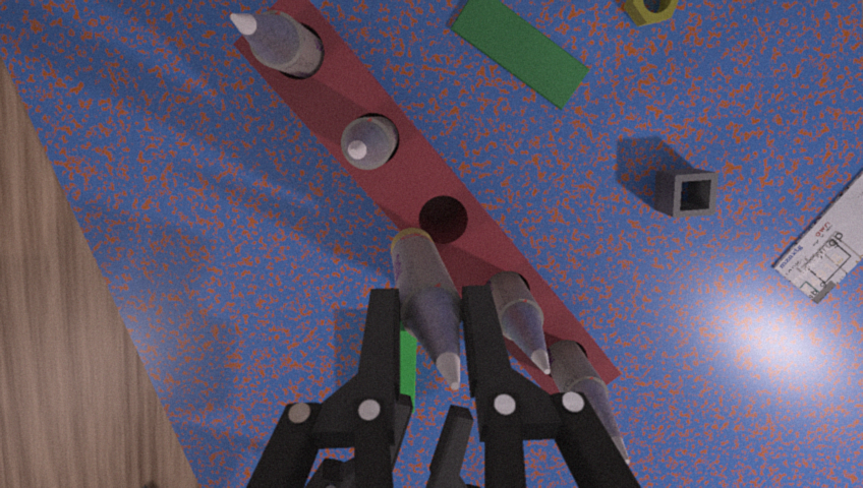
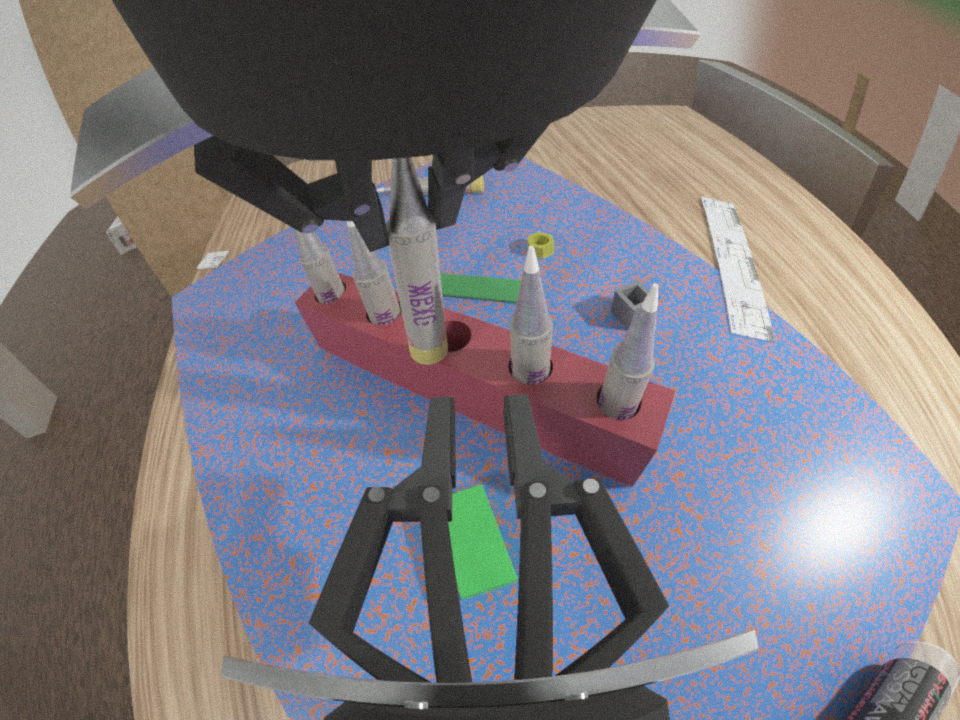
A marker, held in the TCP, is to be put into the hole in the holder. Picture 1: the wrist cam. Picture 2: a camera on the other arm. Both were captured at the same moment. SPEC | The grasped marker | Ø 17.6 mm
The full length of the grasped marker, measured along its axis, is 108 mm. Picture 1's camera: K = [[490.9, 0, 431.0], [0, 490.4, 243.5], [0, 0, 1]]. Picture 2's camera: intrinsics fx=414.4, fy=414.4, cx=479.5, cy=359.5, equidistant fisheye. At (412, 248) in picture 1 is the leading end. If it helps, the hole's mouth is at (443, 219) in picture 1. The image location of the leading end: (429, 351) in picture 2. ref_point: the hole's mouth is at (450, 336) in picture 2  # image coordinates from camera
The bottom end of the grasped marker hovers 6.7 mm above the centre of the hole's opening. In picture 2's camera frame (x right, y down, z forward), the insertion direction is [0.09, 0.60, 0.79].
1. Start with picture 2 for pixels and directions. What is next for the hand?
Tilt the marker's back end 5° left, pivoting on its leading end. Shift the marker 12 mm right and 12 mm to the far side. Then push it straight in.
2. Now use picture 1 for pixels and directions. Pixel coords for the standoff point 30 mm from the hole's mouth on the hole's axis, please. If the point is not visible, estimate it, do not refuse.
(448, 237)
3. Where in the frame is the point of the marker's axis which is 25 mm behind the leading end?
(417, 265)
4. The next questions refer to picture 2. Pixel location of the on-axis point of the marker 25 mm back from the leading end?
(423, 312)
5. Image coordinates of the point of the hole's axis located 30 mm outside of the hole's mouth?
(441, 292)
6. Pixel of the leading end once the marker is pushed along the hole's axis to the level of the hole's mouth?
(431, 359)
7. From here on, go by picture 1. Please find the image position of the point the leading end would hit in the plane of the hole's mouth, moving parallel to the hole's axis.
(412, 243)
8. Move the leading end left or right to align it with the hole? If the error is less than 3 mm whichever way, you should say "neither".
Right
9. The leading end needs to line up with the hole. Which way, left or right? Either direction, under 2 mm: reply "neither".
Right
